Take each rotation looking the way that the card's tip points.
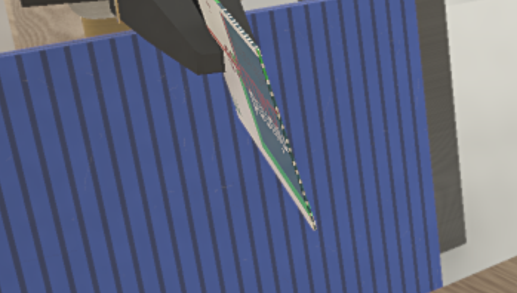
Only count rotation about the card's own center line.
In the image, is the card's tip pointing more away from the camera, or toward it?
Toward
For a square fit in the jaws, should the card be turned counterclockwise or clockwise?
Counterclockwise
